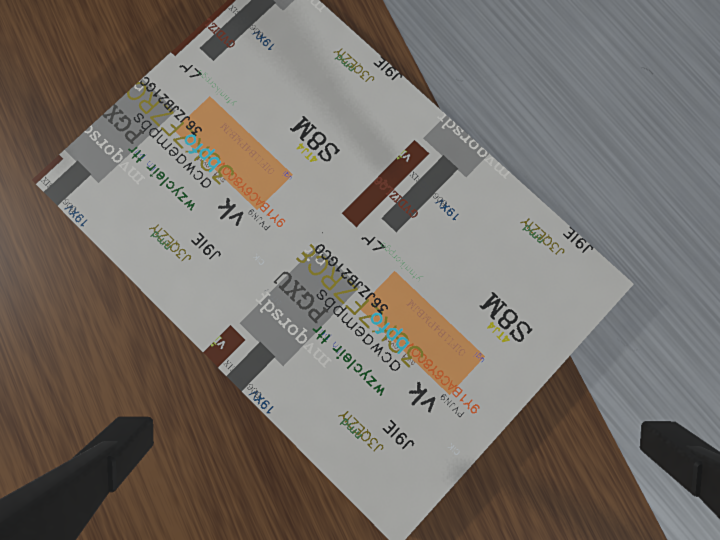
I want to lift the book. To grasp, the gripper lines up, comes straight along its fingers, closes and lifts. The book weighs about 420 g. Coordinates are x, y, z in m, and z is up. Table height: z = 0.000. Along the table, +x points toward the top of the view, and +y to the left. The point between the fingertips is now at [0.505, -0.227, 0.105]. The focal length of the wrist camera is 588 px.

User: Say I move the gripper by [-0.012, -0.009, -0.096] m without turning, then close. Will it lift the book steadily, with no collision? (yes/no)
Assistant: no

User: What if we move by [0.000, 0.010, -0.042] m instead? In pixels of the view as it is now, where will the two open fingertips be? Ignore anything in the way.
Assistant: [168, 413] and [536, 416]

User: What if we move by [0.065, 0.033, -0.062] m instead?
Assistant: [128, 211] and [443, 215]

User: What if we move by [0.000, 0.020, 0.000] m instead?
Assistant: [60, 431] and [547, 435]

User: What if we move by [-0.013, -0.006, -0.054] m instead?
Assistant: [230, 452] and [578, 455]
